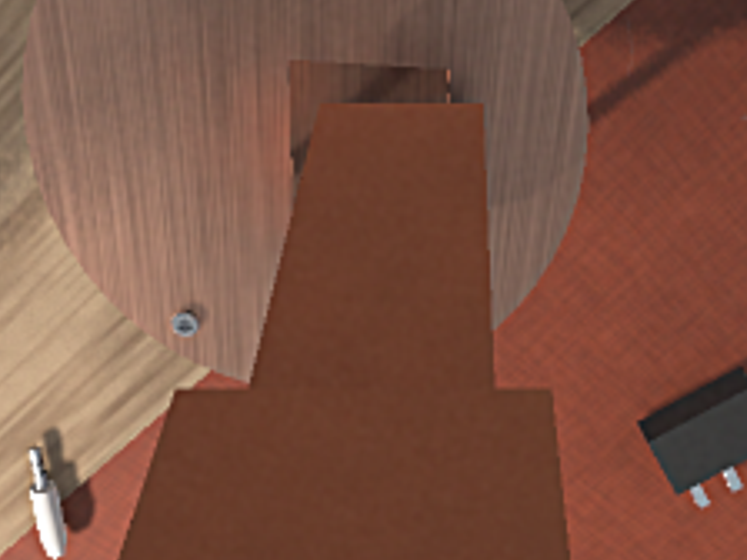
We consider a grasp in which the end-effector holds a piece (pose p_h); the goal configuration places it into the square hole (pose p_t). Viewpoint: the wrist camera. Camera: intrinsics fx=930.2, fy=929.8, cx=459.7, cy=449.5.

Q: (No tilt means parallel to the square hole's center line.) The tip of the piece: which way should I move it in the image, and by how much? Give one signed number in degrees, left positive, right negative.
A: 8.1°
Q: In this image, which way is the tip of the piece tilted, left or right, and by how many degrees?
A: Right, 8.1 degrees
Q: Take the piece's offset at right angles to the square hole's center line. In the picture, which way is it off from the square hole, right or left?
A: right
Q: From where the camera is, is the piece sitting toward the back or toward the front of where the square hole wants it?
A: back
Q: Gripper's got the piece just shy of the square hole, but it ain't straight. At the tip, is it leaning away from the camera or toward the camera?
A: Toward
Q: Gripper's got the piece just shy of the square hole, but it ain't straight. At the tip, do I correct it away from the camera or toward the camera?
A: Away
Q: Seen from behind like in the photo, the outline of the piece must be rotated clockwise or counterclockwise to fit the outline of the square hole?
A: clockwise
